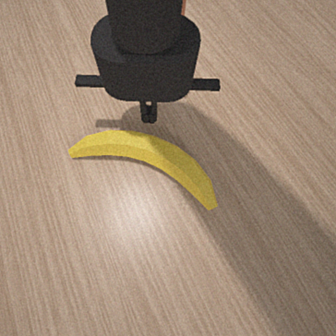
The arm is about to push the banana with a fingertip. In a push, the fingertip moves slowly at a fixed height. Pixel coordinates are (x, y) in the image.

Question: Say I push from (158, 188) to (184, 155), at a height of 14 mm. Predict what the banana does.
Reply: It slides, and turns counterclockwise by about 25° (seen from above).
